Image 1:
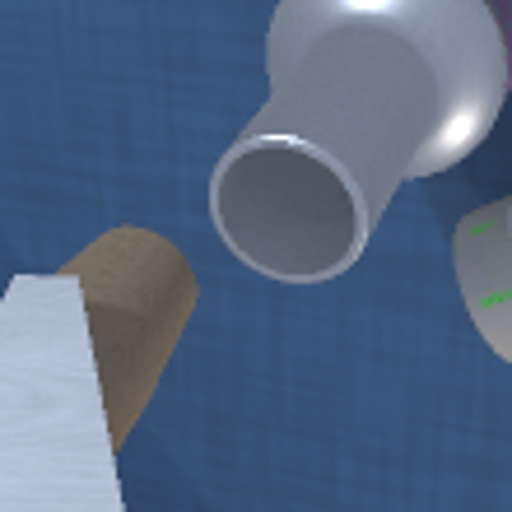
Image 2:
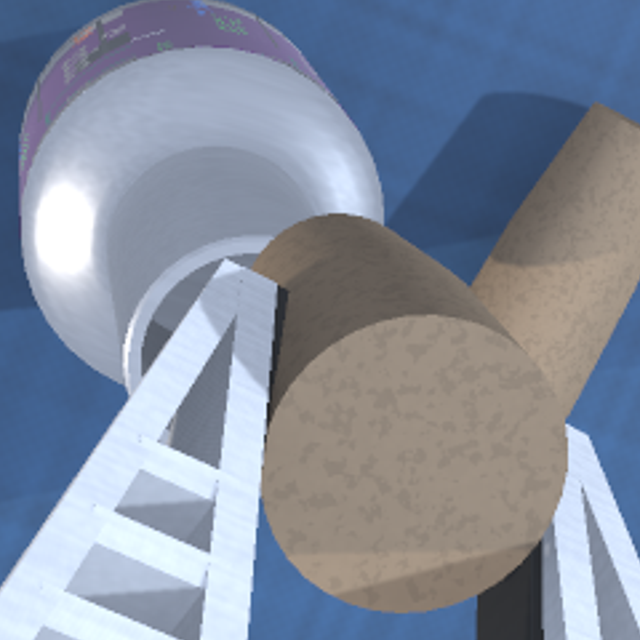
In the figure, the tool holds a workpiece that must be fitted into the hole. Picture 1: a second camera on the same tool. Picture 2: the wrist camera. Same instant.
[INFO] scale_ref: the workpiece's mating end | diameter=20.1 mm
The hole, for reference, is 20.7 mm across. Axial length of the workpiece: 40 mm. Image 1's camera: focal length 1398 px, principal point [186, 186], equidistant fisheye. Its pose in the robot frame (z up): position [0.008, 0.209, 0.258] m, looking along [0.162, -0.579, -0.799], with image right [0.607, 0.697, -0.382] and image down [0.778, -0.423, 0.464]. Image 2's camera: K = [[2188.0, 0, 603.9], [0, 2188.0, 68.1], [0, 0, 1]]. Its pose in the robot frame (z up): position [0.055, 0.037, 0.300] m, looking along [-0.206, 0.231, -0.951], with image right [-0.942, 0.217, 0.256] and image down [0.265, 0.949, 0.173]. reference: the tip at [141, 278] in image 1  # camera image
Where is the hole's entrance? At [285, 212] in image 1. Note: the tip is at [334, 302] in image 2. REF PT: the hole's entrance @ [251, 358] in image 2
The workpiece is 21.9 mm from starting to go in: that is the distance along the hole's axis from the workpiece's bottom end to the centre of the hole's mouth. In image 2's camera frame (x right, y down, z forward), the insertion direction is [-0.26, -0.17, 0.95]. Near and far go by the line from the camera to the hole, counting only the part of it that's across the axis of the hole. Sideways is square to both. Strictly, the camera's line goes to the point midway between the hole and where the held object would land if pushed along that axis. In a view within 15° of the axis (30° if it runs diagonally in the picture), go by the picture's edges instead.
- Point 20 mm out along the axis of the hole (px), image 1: [235, 286]
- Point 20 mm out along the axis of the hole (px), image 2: [274, 426]
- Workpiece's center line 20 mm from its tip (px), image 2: [370, 373]
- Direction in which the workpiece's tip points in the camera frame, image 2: [-0.26, -0.17, 0.95]
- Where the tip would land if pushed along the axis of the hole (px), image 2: [302, 239]
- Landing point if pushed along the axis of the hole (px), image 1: [203, 200]
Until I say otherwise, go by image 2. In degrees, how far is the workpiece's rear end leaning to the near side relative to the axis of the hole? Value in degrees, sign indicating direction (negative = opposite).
0.0
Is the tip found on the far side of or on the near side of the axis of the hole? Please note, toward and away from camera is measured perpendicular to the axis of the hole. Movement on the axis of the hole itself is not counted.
Near side
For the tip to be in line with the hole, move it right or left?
Left
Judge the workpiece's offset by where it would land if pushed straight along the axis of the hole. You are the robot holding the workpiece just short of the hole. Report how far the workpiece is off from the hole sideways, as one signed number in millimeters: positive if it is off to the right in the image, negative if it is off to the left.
+8.8 mm
